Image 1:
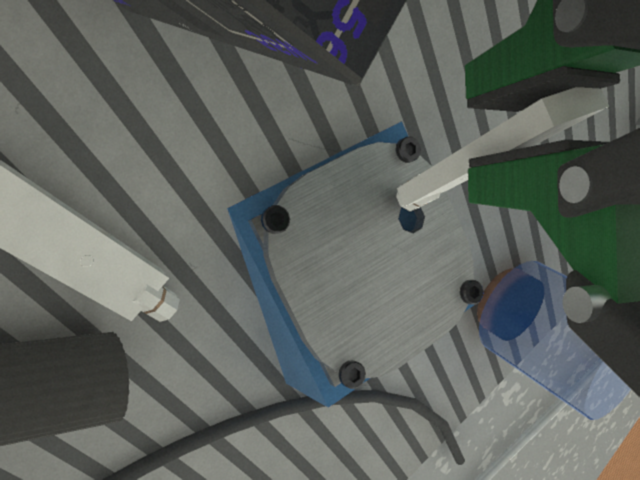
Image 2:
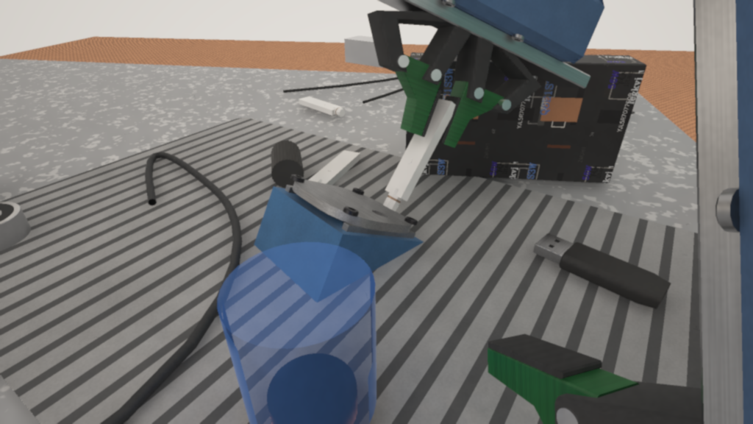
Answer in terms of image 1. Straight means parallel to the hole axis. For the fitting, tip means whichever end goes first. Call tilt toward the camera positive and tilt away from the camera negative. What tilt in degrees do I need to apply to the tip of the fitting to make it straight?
+3°
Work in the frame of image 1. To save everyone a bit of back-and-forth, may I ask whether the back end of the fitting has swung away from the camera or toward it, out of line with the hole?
Toward
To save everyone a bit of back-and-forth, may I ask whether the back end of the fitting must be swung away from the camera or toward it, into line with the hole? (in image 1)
Away
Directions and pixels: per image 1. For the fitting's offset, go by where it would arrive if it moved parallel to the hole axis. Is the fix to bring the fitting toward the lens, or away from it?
Away from the lens, 2 mm.
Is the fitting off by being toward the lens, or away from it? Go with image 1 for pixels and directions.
Toward the lens, 2 mm.
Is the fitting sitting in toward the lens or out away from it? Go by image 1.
in
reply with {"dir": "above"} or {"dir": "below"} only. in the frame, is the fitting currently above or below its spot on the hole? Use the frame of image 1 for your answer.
{"dir": "above"}
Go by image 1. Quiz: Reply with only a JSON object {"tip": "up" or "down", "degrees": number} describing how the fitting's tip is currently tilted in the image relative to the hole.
{"tip": "down", "degrees": 10}
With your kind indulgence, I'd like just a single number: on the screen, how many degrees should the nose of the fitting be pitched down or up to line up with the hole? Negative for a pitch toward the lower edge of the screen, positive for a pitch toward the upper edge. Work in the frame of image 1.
+10°
